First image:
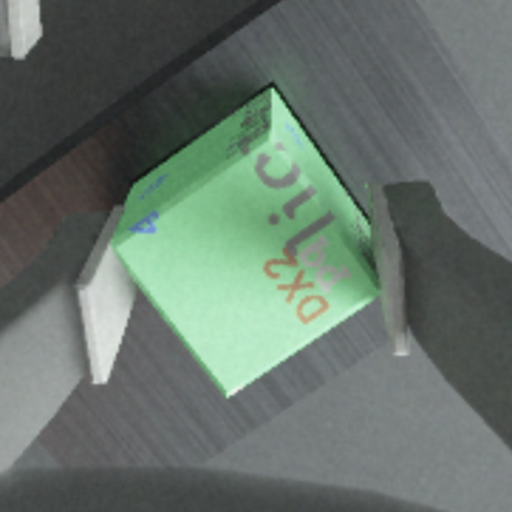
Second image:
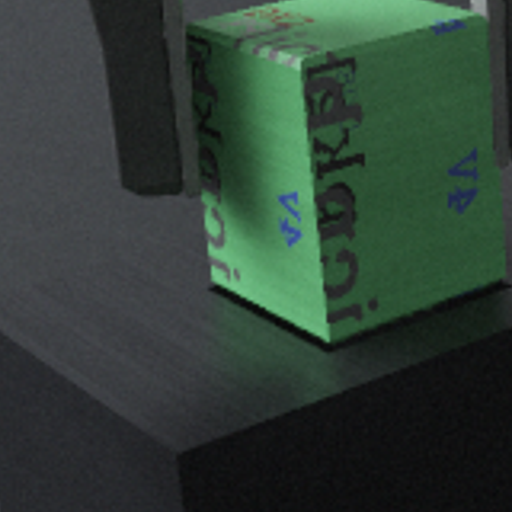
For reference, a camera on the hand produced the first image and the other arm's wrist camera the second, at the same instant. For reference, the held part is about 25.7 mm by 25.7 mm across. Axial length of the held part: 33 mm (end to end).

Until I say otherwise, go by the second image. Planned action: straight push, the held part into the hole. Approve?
Yes. It's lined up and straight, so slide it straight in.
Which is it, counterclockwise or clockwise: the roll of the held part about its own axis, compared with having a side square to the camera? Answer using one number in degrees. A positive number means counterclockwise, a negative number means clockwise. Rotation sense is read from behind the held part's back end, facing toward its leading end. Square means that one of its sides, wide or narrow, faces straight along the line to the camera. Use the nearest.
32.7
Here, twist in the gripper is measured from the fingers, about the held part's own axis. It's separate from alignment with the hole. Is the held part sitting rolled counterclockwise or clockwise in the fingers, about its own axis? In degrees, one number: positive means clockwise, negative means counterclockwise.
-29.6
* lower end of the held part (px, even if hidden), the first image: (251, 203)
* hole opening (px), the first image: (251, 202)
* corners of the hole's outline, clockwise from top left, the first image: (128, 182), (273, 80), (373, 223), (231, 319)
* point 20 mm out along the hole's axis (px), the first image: (247, 240)
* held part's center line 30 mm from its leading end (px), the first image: (247, 262)
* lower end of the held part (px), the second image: (358, 285)
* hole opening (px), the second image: (358, 287)
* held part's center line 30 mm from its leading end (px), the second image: (335, 44)
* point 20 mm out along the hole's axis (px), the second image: (344, 130)
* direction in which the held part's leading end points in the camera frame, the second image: [0.06, 0.92, 0.39]
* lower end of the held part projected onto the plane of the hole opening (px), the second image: (358, 287)
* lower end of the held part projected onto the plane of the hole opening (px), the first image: (251, 202)
